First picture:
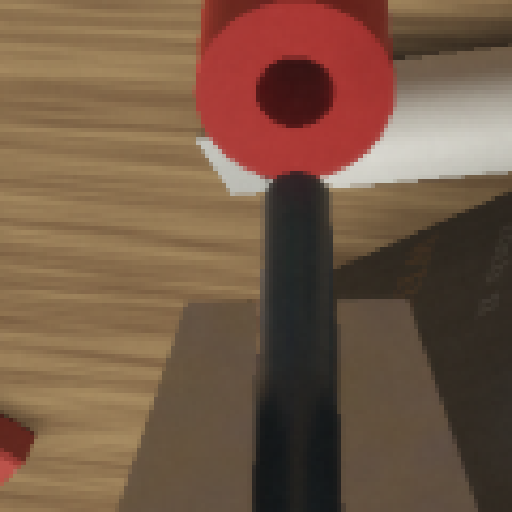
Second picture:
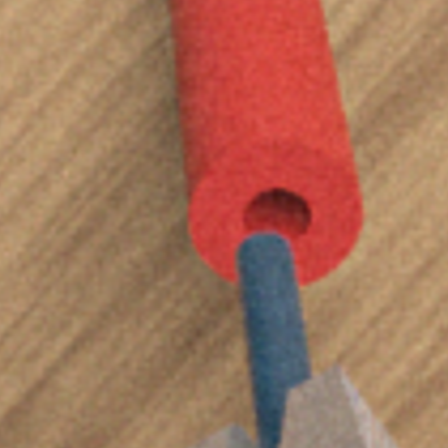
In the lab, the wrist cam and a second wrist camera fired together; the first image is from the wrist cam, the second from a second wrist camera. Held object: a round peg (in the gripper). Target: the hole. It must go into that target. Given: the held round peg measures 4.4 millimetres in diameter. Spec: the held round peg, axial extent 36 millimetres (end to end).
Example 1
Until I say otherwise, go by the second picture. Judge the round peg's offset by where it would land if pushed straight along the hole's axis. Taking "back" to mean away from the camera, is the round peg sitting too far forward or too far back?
too far forward

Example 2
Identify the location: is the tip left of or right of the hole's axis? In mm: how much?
1 mm left

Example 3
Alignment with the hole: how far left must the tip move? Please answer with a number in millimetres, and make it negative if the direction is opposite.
-1

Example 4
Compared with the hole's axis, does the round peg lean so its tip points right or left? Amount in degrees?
0°
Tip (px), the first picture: (297, 200)
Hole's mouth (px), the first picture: (295, 92)
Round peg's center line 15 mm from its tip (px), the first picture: (297, 335)
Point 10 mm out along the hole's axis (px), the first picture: (295, 168)
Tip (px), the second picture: (263, 256)
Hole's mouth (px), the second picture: (276, 217)
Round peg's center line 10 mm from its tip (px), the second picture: (274, 334)
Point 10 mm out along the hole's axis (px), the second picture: (287, 290)
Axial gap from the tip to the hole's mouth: 9 mm
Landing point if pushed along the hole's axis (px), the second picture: (255, 192)
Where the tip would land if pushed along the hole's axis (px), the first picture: (297, 130)

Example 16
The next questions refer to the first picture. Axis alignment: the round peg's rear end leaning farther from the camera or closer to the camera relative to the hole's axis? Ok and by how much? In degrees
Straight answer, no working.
0°
